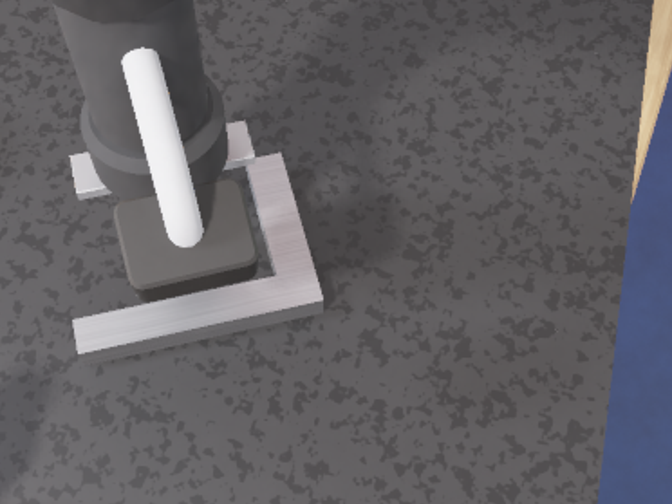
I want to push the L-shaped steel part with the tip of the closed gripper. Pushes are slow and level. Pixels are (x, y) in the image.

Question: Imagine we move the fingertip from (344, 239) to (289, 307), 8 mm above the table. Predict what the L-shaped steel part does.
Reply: It slides, and turns clockwise by about 15° (seen from above).
